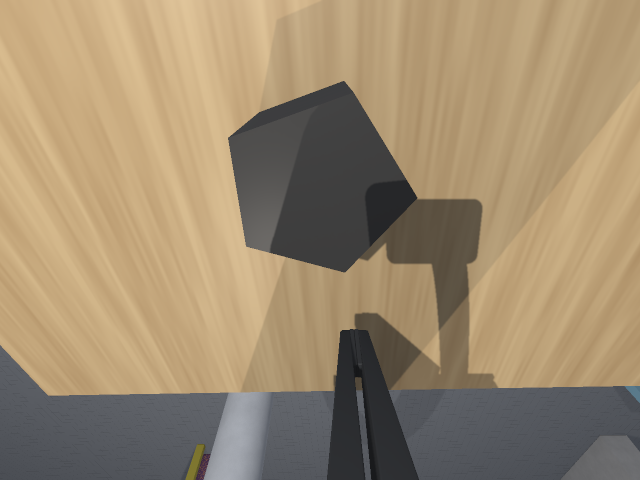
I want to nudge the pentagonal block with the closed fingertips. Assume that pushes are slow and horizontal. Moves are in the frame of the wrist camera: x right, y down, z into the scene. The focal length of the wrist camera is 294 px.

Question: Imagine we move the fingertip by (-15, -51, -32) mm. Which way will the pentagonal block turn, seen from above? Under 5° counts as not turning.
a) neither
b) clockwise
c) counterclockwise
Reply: a

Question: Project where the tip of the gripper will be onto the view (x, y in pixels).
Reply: (322, 217)
